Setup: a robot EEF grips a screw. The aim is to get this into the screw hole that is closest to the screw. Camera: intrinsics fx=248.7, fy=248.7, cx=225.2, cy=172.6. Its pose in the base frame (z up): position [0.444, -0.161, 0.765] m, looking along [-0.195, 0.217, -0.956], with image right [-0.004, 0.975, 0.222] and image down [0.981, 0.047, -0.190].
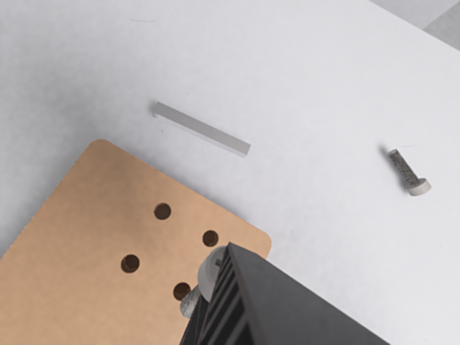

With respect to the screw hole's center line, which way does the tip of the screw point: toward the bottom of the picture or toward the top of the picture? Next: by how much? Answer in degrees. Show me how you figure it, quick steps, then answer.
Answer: Tip at [189, 307]
20 mm back along its center line: [204, 294]
If it were straight, that would be at [193, 324]
The difference has a component of 26.3 px toward the top of the picture
At about 2.7 px/mm, that's 26.3 / 2.7 = 9.7 mm
Its rear end leans asin(9.7 / 20) = 29° that way, so its tip points toward the bottom of the picture
Final answer: 29° down

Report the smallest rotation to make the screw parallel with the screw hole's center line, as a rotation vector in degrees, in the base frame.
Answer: [14, 29, 0]

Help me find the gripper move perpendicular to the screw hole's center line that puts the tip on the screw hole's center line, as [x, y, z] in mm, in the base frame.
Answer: [4.1, -0.9, 0.0]

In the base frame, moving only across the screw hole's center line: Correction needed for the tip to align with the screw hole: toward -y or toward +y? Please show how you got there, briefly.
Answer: Move to the right ≈ -1.0 mm, along [0.00, 1.00, 0.00]
Move toward the bottom of the picture ≈ 4.1 mm, along [1.00, 0.00, 0.00]
y: -1.0 × 1.0 + 4.1 × 0.0 = -1.0 mm
Final answer: -y

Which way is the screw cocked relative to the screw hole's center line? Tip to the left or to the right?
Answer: left

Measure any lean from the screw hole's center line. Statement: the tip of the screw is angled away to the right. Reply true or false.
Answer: false

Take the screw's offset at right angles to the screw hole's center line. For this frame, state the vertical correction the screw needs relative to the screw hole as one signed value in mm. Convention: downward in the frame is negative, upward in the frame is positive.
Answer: -4.1 mm

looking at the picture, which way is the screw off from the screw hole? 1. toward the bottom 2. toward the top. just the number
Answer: 2

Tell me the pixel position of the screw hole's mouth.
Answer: [182, 291]

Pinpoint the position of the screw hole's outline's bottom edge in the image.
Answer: [181, 301]

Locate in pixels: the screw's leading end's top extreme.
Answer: [188, 296]

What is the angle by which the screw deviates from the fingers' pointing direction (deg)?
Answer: 61

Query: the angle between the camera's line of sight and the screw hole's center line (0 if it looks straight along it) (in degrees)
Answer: 15

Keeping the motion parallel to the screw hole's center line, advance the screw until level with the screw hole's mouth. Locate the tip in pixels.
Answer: [183, 284]
